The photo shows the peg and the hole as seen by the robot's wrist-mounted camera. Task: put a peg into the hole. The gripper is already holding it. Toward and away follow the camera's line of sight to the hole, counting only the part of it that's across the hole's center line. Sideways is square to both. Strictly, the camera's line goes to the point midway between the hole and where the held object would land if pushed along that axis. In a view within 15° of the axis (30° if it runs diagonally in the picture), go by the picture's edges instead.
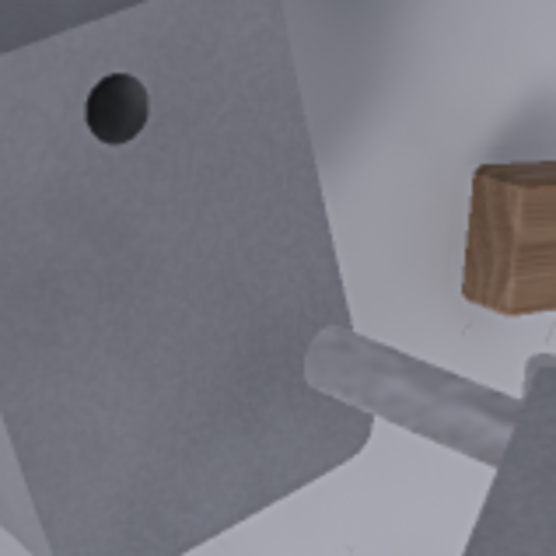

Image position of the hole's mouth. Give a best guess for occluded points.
(117, 108)
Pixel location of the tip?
(327, 357)
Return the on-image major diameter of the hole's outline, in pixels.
73
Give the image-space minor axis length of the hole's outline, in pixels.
63
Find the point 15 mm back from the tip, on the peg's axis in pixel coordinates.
(449, 409)
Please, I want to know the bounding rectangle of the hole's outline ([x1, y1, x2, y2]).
[85, 73, 149, 144]
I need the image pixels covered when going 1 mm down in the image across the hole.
10.2
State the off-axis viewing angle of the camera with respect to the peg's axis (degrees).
51.5
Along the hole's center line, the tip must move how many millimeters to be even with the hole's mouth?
20.4 mm
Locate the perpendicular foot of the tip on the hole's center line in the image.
(225, 153)
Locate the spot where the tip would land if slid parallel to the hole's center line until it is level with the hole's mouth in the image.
(215, 297)
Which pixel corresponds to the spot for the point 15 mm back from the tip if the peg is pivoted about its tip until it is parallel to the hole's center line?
(426, 408)
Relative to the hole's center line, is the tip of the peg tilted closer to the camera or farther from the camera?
Closer
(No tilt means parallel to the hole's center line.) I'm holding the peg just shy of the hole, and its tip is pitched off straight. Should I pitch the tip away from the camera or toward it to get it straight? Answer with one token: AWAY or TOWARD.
AWAY
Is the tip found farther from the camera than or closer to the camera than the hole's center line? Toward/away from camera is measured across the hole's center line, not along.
Farther
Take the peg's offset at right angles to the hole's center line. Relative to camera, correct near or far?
Near
